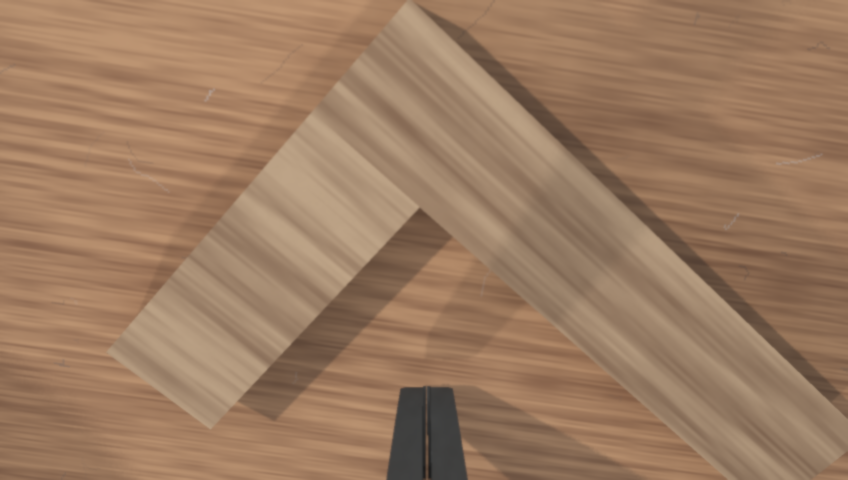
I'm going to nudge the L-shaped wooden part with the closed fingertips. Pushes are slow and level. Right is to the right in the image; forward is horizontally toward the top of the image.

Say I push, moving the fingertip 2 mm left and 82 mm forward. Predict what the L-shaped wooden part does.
It slides, and turns clockwise by about 20° (seen from above).
